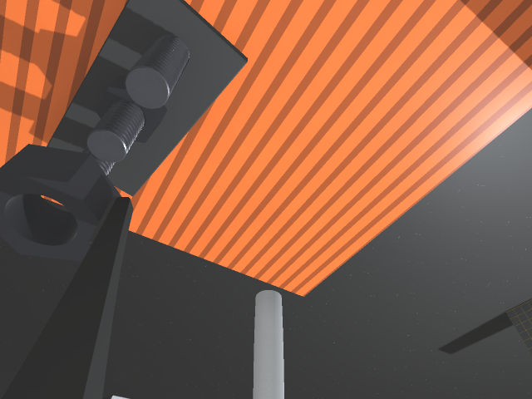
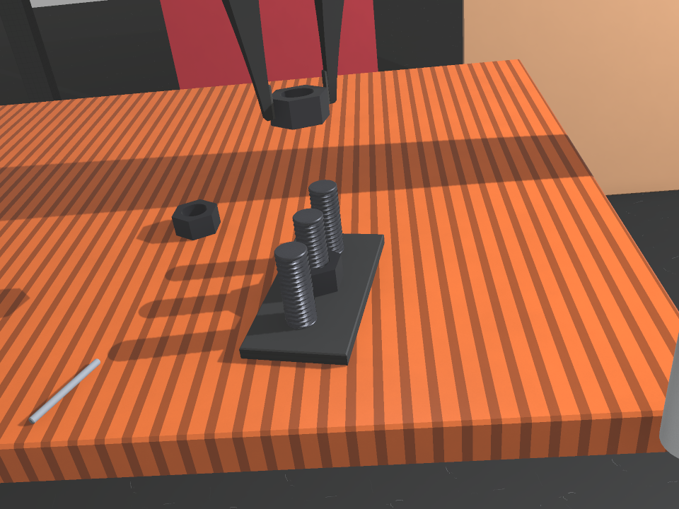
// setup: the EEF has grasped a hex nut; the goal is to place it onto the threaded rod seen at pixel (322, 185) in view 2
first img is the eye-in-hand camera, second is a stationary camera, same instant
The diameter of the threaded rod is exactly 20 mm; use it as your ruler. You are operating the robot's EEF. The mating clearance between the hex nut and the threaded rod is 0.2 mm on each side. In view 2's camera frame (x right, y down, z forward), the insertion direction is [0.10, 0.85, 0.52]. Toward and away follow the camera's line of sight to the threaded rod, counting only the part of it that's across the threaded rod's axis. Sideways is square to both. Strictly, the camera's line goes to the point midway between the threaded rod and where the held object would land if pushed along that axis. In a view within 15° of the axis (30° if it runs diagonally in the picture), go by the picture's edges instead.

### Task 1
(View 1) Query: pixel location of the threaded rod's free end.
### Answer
x=147, y=88
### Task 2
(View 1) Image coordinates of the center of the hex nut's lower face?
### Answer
x=67, y=189
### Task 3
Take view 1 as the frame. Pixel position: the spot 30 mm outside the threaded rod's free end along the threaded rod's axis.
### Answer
x=124, y=120
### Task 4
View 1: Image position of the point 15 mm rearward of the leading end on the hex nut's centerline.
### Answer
x=45, y=217
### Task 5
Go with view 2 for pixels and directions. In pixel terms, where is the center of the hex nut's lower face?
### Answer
x=300, y=120
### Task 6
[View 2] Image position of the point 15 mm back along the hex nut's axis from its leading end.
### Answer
x=297, y=96
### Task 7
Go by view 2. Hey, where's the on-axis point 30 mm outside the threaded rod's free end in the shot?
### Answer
x=317, y=144
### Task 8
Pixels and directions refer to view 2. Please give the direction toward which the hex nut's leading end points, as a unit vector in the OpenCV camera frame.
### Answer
[0.10, 0.88, 0.46]
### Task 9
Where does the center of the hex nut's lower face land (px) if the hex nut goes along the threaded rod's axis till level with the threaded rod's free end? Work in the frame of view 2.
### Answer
x=311, y=200
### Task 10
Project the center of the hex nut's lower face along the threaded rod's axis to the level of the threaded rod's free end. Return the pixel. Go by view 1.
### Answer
x=120, y=117
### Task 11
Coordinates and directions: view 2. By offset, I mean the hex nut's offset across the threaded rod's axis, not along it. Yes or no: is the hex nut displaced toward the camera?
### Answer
Yes
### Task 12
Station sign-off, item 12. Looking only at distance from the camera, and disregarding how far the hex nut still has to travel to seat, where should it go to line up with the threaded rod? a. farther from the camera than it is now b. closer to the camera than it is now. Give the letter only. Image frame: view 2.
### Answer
a
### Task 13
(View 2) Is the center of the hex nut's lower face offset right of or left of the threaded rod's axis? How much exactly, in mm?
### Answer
Left, 8.3 mm
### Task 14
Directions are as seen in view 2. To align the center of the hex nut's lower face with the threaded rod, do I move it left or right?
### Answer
Right
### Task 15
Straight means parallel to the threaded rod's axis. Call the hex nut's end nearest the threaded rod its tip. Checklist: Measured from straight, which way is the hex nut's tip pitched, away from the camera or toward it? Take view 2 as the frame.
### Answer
The tip is pitched 4.5° toward the camera.
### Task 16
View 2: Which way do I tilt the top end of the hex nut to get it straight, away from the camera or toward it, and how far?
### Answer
Toward the camera, 4.5 degrees
